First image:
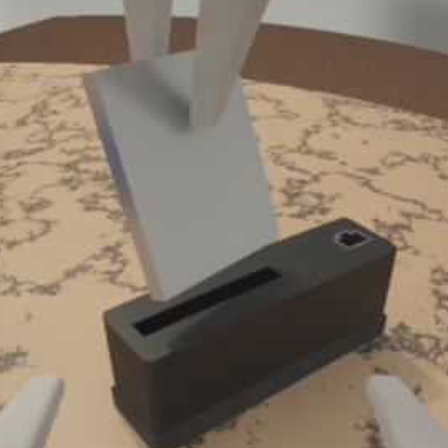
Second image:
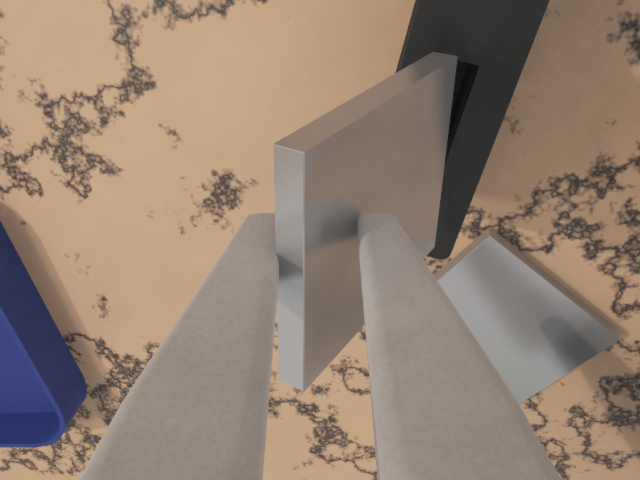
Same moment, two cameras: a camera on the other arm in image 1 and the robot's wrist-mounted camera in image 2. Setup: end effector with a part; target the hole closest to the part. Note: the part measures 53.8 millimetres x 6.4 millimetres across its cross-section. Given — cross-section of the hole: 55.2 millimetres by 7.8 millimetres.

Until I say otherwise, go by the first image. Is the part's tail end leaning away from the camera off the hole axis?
Yes
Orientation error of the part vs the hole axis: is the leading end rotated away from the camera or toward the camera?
Toward
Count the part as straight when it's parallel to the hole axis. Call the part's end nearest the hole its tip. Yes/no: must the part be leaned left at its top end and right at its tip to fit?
no
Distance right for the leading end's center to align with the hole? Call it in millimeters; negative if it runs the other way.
-3.5
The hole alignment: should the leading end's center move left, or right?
Left
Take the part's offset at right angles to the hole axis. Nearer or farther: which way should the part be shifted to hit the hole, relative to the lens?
Nearer
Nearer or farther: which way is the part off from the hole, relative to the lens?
Farther
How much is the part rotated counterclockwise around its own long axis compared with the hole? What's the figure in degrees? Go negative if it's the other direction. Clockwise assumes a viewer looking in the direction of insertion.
11
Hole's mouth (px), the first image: (210, 298)
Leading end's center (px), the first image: (221, 266)
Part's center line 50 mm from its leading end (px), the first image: (178, 113)
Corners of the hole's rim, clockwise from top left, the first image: (130, 324), (268, 266), (283, 276), (143, 337)
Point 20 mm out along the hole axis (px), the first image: (210, 245)
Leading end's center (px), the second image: (434, 156)
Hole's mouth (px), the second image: (433, 156)
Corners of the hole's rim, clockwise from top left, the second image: (449, 58), (479, 65), (418, 239), (394, 232)
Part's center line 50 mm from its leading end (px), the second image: (338, 239)
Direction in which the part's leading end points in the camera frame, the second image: [0.52, -0.44, 0.73]
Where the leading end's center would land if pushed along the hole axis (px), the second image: (435, 139)
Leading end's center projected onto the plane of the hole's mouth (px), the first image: (221, 292)
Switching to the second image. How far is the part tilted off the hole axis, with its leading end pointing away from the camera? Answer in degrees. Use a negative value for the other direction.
3
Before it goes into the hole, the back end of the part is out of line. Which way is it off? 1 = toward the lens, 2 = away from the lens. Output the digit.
1
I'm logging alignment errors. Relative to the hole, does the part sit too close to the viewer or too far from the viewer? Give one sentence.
It sits too close to the viewer.
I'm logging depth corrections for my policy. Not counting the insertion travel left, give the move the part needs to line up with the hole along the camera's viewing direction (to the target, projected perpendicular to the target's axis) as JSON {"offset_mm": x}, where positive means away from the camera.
{"offset_mm": 4.9}
